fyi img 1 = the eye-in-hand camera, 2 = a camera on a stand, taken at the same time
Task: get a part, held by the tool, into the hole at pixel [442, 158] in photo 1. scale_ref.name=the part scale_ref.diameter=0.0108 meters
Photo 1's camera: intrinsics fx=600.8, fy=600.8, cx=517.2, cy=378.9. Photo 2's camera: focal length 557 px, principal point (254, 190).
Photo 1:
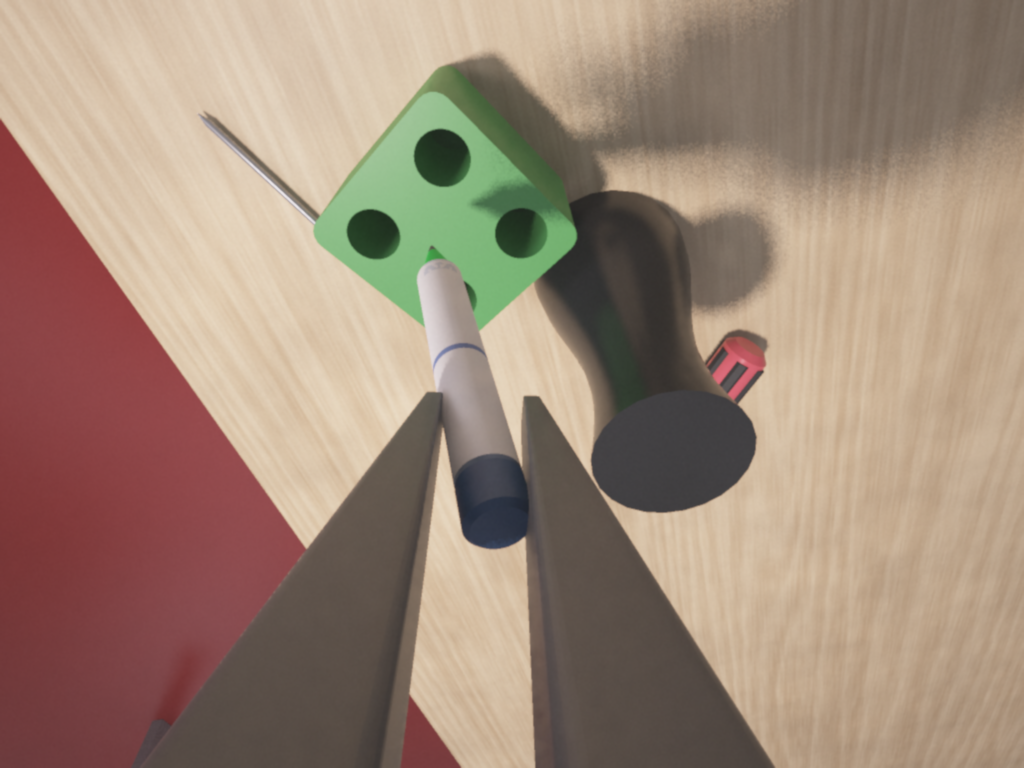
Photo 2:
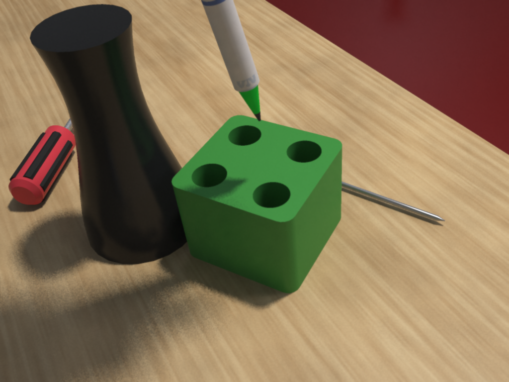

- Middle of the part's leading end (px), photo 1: (431, 247)
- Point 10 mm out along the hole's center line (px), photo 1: (439, 168)
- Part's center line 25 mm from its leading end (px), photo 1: (442, 290)
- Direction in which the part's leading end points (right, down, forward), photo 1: [-0.21, -0.58, 0.79]
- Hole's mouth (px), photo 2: (271, 194)
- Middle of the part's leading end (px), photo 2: (259, 120)
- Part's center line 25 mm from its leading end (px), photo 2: (242, 71)
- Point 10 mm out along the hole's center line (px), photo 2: (269, 177)
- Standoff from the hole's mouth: 29.4 mm
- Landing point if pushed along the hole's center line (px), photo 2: (265, 172)
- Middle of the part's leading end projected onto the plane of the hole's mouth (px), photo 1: (440, 209)
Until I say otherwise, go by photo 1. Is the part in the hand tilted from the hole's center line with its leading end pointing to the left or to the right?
Left
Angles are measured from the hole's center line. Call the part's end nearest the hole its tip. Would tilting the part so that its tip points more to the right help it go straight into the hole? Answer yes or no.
yes
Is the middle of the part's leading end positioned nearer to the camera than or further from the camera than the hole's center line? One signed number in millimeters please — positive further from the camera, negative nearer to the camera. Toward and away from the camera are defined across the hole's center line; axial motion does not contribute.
+14.8
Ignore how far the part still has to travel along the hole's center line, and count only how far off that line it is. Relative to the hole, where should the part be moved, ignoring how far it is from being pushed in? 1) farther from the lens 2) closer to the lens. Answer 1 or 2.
2
